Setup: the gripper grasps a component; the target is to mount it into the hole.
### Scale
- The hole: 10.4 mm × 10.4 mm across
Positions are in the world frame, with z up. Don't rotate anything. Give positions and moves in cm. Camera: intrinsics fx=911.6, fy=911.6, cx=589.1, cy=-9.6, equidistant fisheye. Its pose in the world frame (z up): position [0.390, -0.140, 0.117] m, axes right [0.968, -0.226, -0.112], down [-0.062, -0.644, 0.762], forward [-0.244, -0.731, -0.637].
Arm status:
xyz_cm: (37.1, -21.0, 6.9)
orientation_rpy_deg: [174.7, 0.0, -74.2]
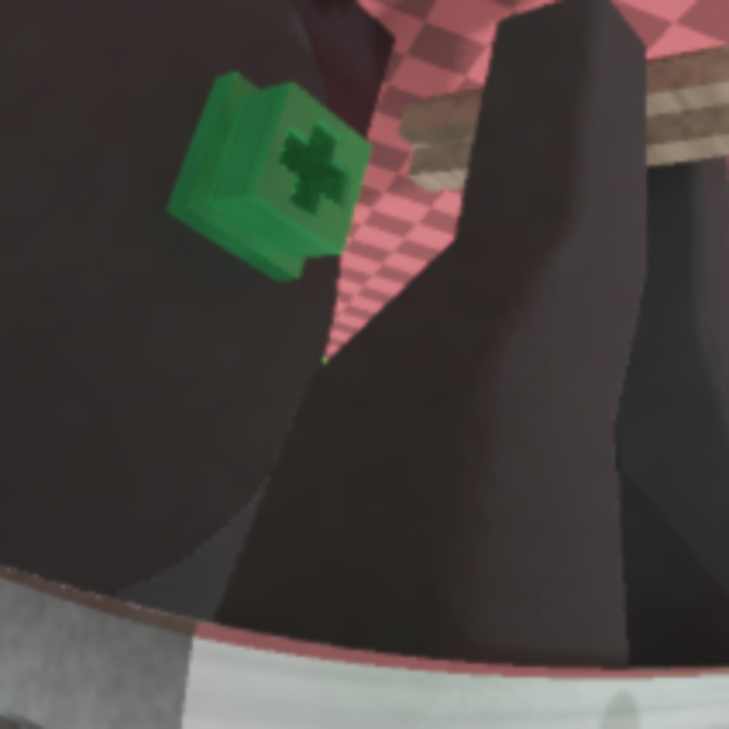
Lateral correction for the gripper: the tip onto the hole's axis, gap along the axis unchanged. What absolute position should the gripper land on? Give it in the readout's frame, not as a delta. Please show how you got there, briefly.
Now at (37.1, -21.0, 6.9)
Move by (0.0, 0.0, 0.1)
x: 37.1 + 0.0 = 37.1
y: -21.0 + 0.0 = -21.0
z: 6.9 + 0.1 = 7.0
=> (37.1, -21.0, 7.0)
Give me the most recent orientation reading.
[174.7, 0.0, -74.2]
